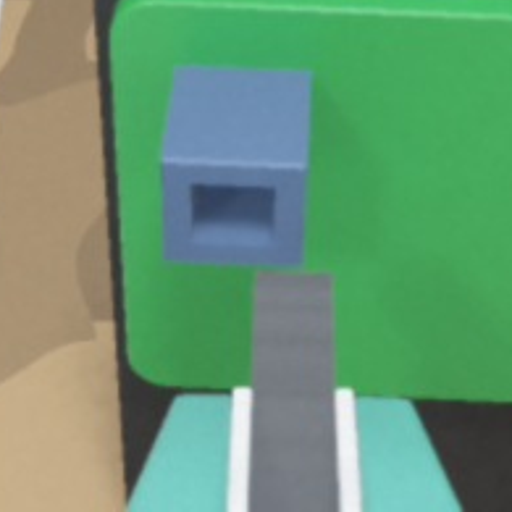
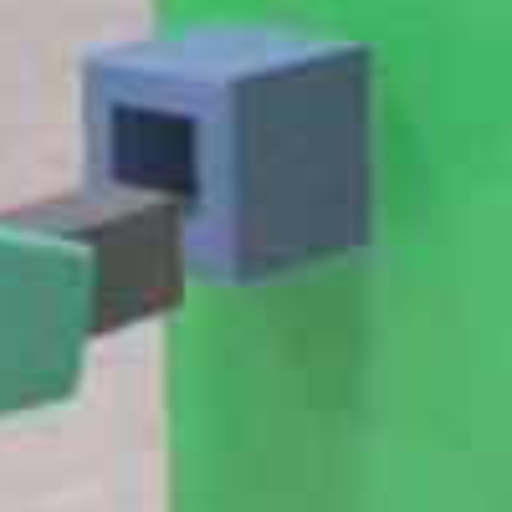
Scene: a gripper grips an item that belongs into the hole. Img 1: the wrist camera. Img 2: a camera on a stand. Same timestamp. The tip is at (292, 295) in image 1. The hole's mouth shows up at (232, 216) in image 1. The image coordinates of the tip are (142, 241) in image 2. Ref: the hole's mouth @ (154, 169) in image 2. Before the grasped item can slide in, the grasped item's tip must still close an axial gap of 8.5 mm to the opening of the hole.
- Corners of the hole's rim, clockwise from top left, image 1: (190, 183), (275, 187), (273, 247), (191, 243)
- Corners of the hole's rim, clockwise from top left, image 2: (109, 102), (196, 117), (200, 237), (112, 219)
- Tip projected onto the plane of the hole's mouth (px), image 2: (222, 217)
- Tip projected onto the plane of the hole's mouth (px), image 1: (294, 236)

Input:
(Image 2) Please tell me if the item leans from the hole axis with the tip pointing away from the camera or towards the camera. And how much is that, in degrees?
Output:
2° away

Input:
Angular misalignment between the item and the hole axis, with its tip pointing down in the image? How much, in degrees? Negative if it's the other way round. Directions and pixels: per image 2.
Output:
-2

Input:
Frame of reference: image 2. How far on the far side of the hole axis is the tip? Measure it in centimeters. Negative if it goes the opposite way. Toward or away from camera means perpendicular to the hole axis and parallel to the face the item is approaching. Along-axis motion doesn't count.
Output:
-0.57

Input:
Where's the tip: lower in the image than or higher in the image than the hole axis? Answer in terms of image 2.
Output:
Lower

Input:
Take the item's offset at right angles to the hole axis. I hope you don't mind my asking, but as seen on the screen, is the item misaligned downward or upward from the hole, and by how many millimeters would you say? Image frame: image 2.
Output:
Downward, 4.9 mm
